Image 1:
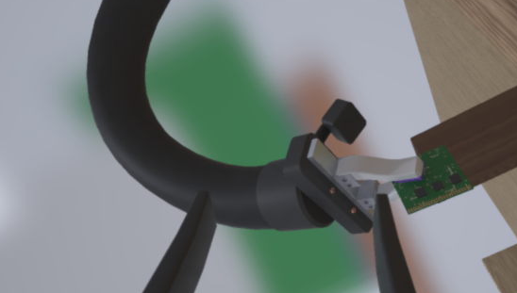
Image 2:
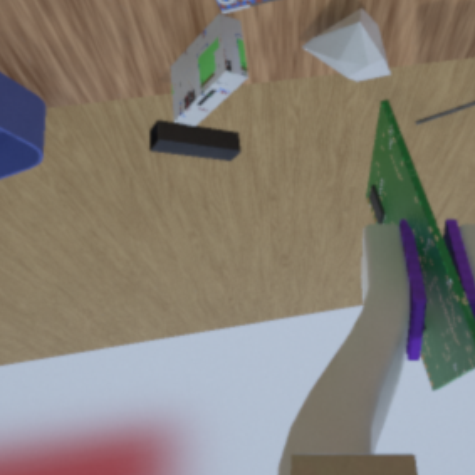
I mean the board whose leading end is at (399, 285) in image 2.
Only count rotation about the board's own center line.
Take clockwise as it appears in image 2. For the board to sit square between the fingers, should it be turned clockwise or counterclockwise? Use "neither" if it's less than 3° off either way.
Clockwise
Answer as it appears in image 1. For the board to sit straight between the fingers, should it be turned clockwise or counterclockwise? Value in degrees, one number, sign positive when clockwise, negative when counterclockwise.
-16
